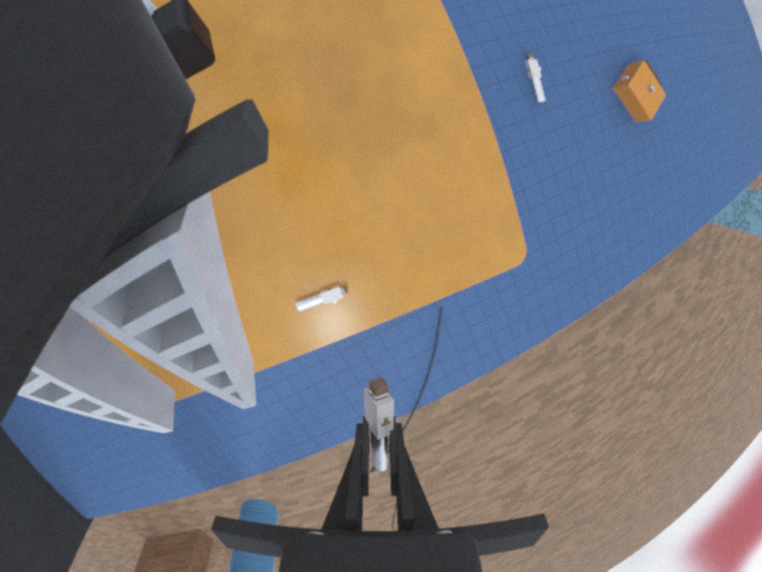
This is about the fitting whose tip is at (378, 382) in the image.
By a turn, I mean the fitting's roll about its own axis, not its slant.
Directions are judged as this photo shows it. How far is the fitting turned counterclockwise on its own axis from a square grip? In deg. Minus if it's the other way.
28
